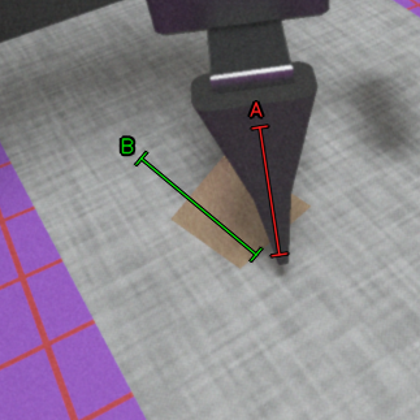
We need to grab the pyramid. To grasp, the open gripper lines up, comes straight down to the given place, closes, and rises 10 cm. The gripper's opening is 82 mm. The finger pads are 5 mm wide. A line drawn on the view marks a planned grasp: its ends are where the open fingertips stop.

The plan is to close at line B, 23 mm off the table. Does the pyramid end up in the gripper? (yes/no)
no
